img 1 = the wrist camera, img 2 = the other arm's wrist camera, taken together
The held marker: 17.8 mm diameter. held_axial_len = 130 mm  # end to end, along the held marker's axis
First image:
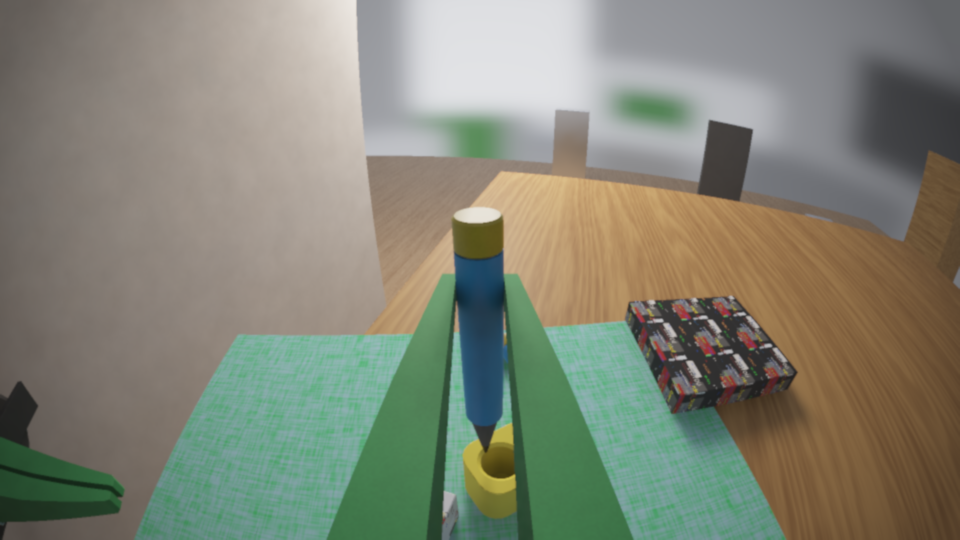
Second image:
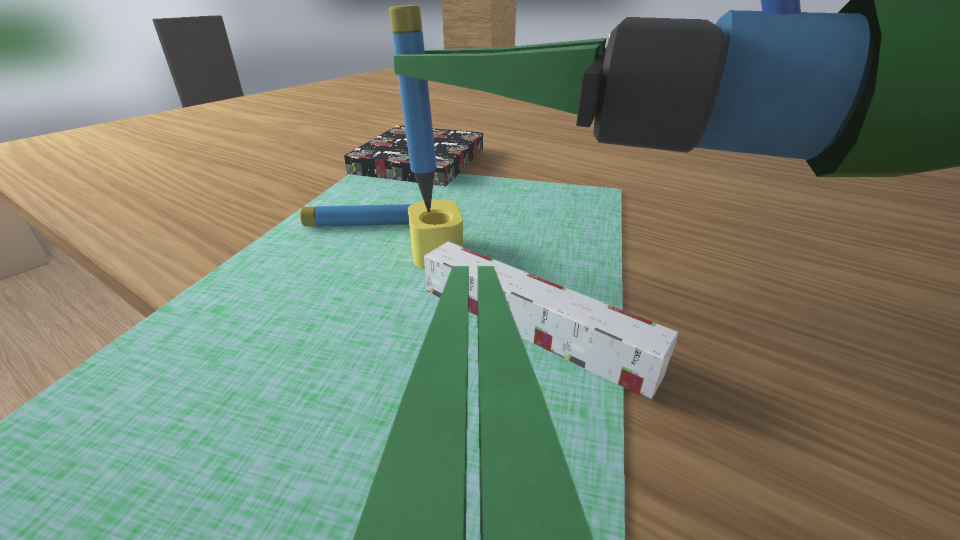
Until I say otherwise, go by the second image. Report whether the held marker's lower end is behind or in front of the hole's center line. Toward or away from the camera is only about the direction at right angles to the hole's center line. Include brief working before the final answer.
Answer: The second image: lower end at (429, 212), hole at (436, 216)
The first image: lower end at (485, 451), hole at (500, 460)
Let g be the gap along the axis, d the offset away from the second image's camera, and s the offset to the right in the second image
s ≈ -4.9 mm
In the second image it looks 3.7 mm out along the axis: 0.9 g + 0.44 d = 3.7
In the first image it looks -8.2 mm across the axis (right is positive): 0.86 d + 0.51 s = -8.2
Solving: g = 7.4 mm, d = -6.6 mm
So: in front
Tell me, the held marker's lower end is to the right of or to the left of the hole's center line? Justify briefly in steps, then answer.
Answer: Lower end at (429, 212), hole at (436, 216)
Gap along the axis ≈ 7.4 mm
Pushed straight in, it lands at (429, 221)
Its miss has a component of 6.6 px to the left
Scale that way ≈ 1.35 px/mm
Offset = 6.6 / 1.35 = 4.9 mm
So: left
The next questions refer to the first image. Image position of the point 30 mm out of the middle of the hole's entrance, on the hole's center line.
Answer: (502, 429)
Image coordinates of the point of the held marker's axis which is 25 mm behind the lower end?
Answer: (484, 422)
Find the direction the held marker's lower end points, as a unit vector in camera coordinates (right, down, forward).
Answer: [0.03, 0.89, 0.46]
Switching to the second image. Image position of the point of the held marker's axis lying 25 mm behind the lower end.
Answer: (425, 179)
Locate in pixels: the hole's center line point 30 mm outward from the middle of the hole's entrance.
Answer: (433, 178)
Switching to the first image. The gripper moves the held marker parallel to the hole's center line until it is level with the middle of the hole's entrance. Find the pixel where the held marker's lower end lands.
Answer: (485, 458)
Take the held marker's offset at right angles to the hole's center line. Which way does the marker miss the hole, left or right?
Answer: left
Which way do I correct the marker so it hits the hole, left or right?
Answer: right
